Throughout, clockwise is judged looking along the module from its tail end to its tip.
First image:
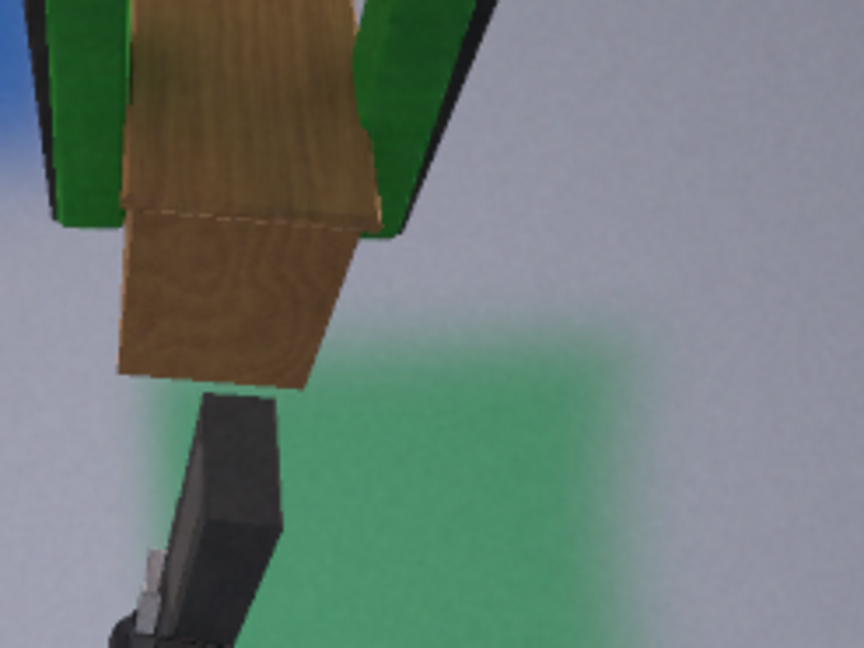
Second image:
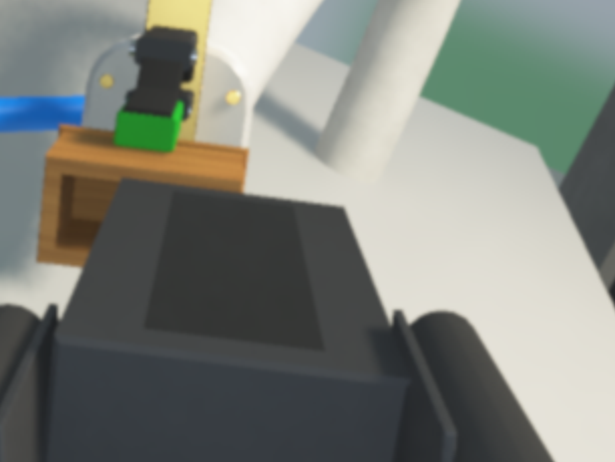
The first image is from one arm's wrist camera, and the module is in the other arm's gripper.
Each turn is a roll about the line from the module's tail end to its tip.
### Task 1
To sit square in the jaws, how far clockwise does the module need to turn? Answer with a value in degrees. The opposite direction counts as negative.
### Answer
-7
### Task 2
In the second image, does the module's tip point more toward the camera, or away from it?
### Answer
Away
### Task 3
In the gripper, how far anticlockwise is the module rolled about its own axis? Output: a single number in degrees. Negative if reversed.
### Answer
-7
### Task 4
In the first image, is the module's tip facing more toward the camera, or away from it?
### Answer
Toward
